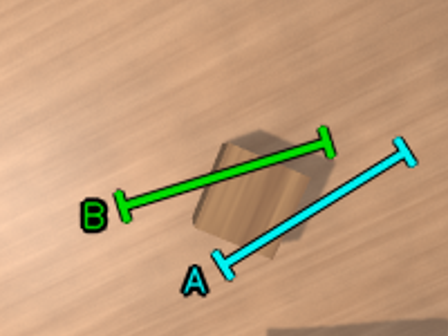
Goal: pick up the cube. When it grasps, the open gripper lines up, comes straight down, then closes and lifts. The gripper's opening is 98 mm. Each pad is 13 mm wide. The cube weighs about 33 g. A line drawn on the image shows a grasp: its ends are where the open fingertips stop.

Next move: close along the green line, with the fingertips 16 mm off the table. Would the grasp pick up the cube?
No
